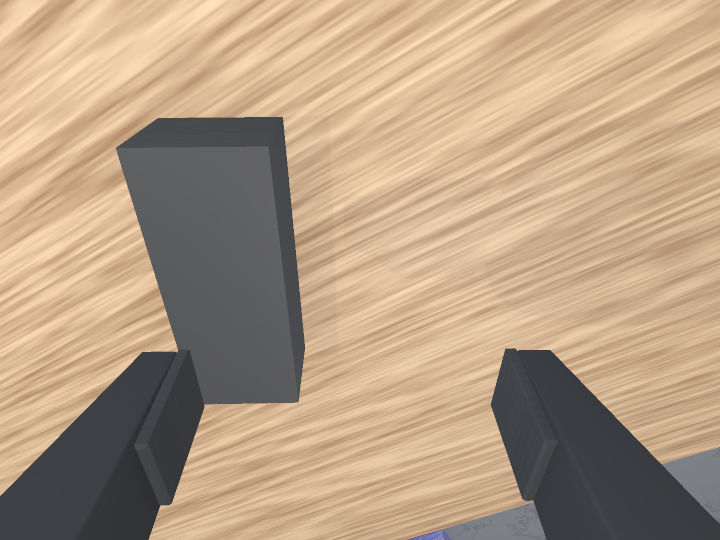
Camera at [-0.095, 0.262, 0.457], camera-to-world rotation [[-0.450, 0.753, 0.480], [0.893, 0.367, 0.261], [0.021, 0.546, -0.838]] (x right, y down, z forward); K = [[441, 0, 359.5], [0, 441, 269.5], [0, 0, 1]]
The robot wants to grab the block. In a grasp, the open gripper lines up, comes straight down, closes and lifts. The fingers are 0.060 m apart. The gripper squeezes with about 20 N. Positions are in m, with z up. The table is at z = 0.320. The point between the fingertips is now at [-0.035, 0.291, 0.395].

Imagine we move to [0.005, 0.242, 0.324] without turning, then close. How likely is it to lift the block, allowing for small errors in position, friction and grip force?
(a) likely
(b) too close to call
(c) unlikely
c

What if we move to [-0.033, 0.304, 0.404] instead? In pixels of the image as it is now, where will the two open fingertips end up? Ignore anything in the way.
[247, 441] and [555, 438]

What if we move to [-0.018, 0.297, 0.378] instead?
[219, 376] and [455, 375]

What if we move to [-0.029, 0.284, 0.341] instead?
[219, 250] and [416, 250]

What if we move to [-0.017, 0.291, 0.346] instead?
[226, 299] and [418, 299]

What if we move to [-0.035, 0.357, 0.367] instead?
[447, 373] and [650, 372]
